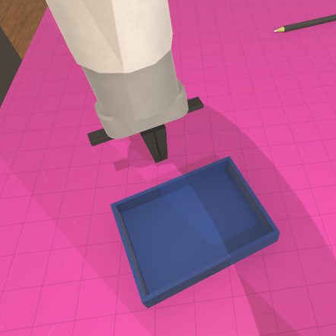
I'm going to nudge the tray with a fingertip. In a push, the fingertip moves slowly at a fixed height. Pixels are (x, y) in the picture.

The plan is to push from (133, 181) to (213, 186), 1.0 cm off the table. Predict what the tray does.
It slides, and turns clockwise by about 20° (seen from above).
